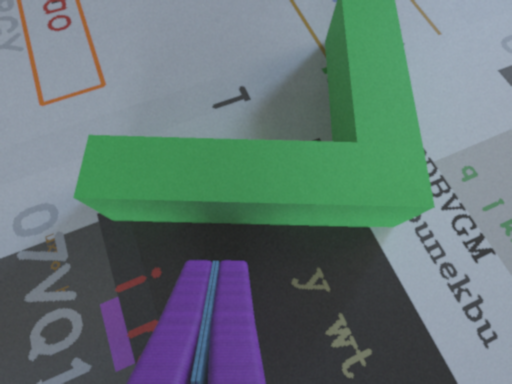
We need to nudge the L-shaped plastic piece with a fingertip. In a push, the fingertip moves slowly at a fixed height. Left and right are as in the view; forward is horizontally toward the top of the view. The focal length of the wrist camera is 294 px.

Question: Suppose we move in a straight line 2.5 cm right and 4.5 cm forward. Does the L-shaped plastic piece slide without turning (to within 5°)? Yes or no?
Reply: Yes

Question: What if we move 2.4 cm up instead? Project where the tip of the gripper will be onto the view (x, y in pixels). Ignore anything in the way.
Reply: [207, 289]
